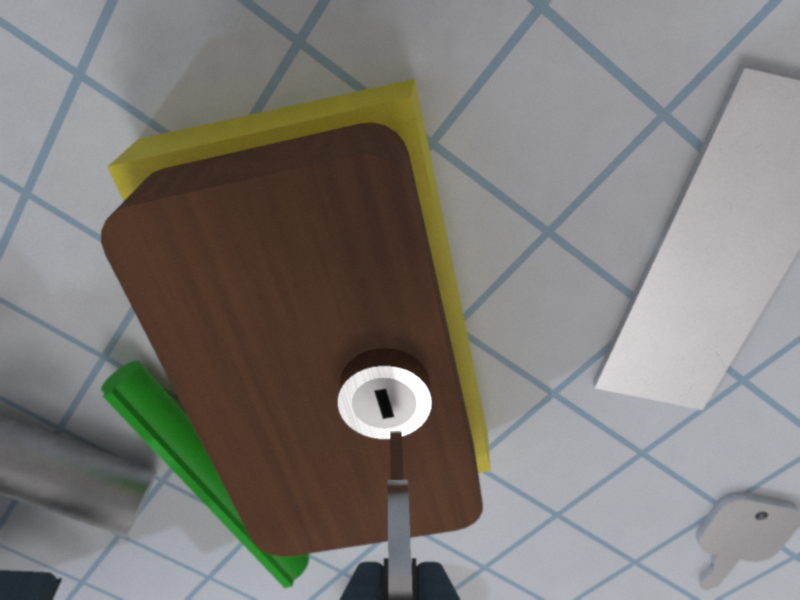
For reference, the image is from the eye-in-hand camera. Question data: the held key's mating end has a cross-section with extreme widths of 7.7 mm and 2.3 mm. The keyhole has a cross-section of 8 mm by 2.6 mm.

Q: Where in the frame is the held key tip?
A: (395, 434)
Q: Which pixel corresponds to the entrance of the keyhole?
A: (384, 403)
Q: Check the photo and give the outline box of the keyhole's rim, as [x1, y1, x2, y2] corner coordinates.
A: [373, 388, 394, 419]
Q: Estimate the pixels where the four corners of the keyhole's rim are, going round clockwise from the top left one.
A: (373, 390), (386, 388), (394, 417), (382, 419)
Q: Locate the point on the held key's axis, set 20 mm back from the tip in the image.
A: (397, 518)
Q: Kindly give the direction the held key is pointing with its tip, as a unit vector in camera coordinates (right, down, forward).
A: [-0.02, -0.59, 0.81]
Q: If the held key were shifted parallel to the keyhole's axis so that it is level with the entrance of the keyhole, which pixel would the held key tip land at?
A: (395, 417)
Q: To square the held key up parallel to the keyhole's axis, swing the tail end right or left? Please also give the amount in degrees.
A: 1.1 deg left
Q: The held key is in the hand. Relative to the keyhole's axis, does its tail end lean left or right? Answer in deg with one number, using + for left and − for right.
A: -1.1
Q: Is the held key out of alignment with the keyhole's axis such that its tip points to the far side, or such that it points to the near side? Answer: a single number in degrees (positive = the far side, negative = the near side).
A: -5.2
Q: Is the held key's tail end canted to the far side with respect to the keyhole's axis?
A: yes
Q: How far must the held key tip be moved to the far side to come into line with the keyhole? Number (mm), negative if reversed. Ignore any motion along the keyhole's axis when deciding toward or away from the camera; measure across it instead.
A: -3.8
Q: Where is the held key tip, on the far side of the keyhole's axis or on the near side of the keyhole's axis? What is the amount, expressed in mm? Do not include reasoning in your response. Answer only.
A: 3.8 mm to the far side
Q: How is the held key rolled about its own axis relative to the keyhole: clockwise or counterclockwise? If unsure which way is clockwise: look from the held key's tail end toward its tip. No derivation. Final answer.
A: clockwise
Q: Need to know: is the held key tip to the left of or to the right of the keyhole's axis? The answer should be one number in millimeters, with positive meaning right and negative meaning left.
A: 2.4
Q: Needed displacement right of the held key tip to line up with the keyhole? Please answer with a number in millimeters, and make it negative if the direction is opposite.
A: -2.4
